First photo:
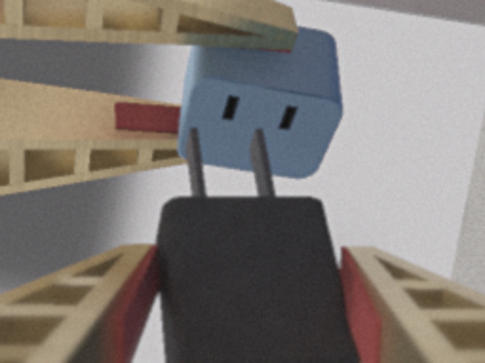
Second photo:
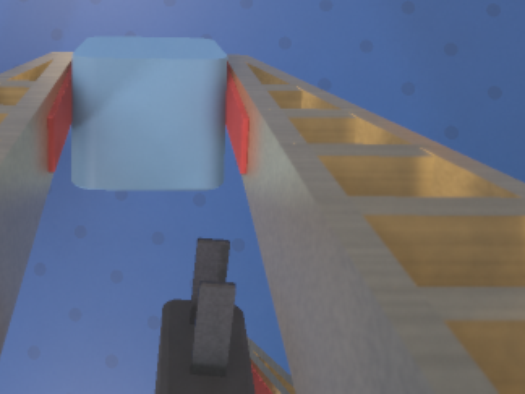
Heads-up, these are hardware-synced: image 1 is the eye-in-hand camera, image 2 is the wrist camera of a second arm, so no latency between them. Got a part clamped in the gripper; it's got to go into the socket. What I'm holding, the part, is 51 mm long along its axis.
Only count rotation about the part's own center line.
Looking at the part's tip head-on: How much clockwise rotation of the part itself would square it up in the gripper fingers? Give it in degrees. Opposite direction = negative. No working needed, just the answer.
11
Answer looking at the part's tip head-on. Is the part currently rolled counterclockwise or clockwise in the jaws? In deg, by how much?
Counterclockwise, 11°
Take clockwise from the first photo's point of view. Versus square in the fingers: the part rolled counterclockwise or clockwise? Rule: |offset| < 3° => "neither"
Clockwise
